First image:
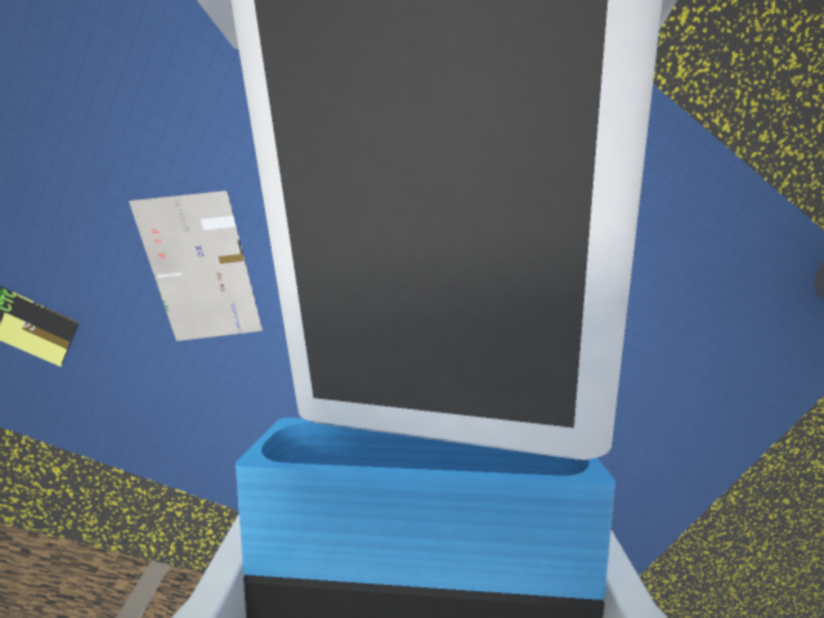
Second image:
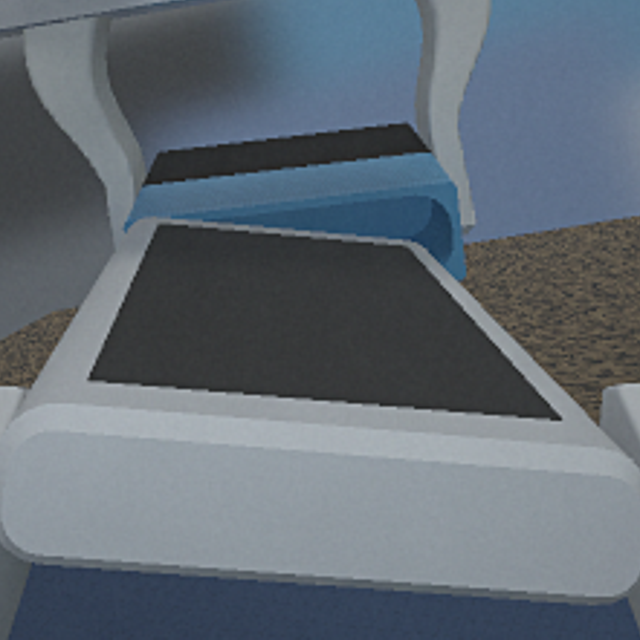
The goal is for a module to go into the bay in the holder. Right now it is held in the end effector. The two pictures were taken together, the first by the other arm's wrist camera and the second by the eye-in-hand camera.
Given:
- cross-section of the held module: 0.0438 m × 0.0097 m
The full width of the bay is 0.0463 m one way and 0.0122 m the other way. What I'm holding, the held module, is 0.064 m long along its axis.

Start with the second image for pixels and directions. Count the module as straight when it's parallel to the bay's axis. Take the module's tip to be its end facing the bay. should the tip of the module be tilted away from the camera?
no
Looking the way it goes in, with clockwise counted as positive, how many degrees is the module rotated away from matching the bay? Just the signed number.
+13
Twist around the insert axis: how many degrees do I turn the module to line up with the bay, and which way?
13°, counterclockwise
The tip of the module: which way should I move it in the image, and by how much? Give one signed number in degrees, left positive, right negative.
-3°
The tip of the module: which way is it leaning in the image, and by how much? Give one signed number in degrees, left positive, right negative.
3°
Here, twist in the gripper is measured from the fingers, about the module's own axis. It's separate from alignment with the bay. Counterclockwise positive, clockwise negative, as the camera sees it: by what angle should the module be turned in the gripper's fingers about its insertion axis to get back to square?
7°
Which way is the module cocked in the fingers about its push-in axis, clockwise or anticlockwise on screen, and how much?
clockwise, 7°
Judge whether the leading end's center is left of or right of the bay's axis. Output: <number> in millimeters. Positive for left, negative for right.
2.7
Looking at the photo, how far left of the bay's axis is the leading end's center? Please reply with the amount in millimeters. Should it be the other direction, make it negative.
2.7
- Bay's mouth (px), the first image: (420, 445)
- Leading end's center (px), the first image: (439, 423)
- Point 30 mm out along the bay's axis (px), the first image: (422, 237)
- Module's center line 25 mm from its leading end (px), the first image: (432, 249)
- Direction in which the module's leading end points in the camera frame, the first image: [0.06, 0.96, 0.28]
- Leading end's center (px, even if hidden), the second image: (278, 262)
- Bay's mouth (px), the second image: (296, 250)
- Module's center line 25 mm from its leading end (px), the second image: (289, 318)
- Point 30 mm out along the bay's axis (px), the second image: (307, 359)
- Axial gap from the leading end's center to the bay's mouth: 3.5 mm
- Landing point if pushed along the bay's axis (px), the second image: (277, 252)
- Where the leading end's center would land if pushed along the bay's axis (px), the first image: (439, 446)
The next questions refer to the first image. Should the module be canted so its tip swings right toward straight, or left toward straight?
Left
